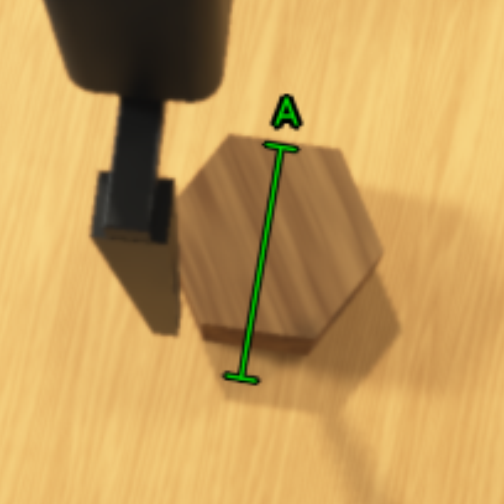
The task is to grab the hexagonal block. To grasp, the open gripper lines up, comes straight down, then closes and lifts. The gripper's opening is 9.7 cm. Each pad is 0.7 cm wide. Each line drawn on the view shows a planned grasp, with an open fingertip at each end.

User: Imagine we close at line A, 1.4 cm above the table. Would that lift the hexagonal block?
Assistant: Yes.
